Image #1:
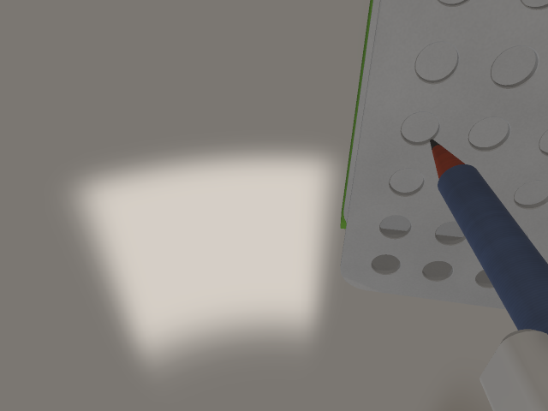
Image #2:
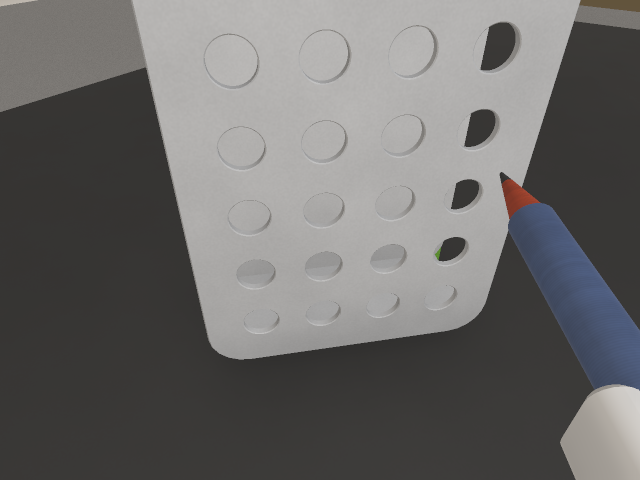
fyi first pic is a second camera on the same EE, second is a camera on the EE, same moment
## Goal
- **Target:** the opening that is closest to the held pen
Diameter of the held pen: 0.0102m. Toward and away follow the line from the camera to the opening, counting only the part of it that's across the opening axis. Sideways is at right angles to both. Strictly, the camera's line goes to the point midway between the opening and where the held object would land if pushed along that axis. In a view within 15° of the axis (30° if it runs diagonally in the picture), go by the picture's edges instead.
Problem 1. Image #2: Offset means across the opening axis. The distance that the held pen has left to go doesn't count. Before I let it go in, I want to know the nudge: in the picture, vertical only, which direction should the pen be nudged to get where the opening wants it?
Up

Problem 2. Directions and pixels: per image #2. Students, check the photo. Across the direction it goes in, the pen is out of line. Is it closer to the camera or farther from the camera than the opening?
Farther

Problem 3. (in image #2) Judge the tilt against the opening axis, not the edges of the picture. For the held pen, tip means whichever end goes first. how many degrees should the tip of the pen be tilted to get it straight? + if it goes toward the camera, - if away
+8°

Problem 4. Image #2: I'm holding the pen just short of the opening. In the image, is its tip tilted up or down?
Up
